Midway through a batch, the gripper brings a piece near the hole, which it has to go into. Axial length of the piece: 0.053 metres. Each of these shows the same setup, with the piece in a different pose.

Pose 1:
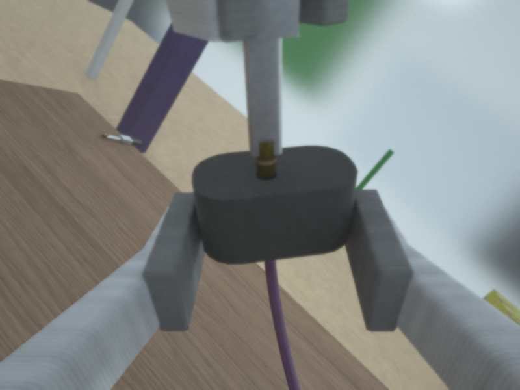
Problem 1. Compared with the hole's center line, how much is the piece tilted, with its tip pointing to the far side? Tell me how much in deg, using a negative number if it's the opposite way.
0

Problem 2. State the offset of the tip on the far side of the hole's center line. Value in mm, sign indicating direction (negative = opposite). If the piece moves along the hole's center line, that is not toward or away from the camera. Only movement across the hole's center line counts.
0.0

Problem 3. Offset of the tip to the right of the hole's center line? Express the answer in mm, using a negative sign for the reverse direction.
0.0

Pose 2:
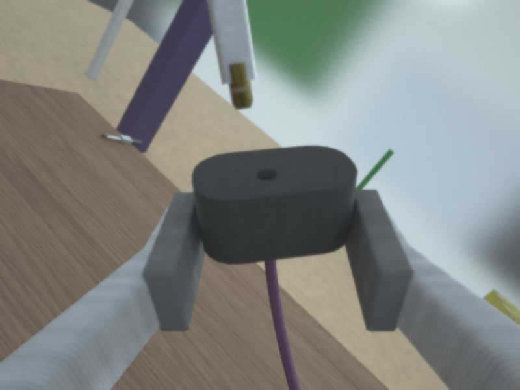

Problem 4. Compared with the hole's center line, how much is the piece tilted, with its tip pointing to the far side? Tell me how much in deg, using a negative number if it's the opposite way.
-14

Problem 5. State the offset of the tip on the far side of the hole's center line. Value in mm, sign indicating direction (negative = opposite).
1.4

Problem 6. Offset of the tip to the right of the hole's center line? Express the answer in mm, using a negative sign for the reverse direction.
-3.7

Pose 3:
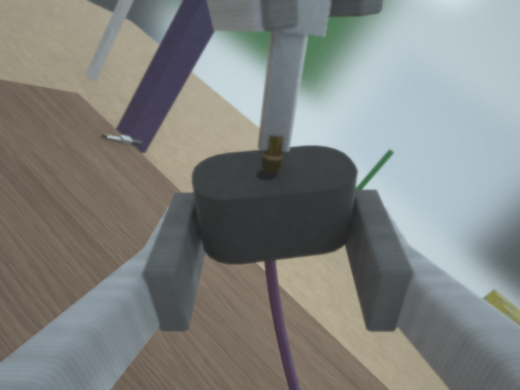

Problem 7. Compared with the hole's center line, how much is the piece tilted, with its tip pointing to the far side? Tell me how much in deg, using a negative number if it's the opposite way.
-6

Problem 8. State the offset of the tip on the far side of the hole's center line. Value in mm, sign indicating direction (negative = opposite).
0.9

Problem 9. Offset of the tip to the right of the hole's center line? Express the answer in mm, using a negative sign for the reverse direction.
0.8

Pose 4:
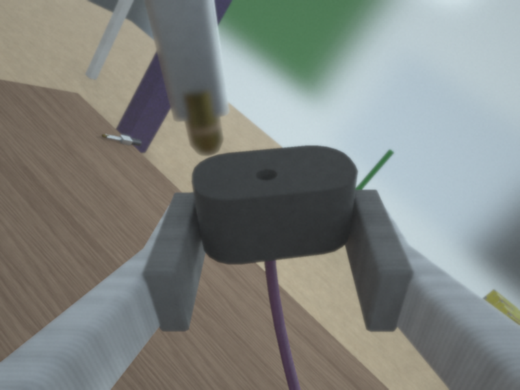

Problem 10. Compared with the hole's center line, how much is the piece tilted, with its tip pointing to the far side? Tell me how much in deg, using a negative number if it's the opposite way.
4

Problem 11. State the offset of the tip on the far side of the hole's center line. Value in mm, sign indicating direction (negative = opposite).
-20.8

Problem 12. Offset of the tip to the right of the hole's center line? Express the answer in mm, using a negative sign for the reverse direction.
-8.4
